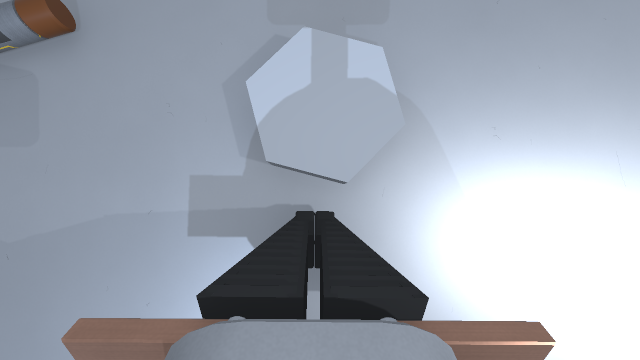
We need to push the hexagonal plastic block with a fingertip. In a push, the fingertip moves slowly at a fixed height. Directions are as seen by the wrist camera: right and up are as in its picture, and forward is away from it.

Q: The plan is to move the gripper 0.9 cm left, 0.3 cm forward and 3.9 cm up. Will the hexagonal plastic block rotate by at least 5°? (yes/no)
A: yes
